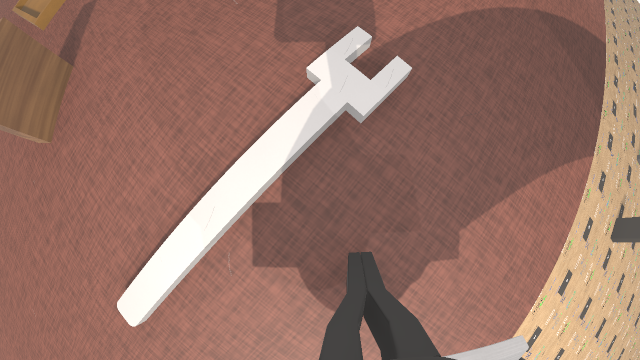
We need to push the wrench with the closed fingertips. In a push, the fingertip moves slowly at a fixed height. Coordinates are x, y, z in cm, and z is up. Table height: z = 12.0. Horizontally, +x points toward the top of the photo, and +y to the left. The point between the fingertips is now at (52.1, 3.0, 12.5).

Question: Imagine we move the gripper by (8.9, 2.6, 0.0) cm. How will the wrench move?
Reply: It slides, and turns counterclockwise by about 15° (seen from above).

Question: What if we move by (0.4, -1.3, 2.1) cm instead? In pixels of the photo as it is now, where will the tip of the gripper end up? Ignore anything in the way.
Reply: (401, 264)

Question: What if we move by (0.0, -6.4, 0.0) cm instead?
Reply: (486, 256)
